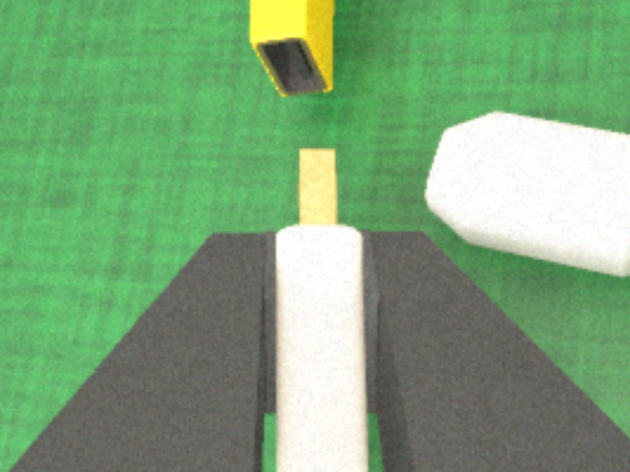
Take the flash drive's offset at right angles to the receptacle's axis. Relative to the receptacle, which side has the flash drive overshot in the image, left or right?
Right
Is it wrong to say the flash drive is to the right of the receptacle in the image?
No
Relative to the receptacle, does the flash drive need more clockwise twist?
No.
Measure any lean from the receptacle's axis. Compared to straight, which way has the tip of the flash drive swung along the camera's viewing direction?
Away from the camera
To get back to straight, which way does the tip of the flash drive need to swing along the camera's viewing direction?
Toward the camera
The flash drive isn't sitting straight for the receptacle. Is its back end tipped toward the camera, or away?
Toward
